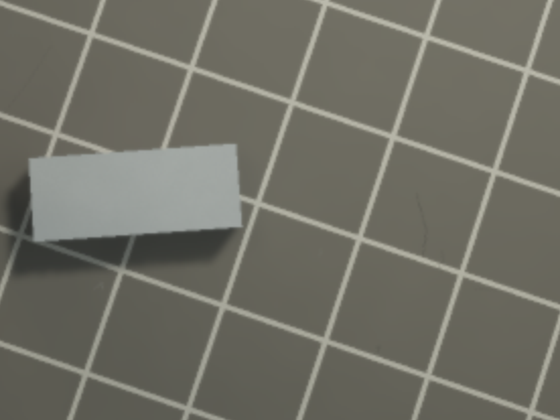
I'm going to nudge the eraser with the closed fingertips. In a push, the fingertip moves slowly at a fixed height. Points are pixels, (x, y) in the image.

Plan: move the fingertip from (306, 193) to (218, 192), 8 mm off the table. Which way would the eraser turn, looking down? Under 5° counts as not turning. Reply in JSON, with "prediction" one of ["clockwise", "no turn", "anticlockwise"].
{"prediction": "no turn"}
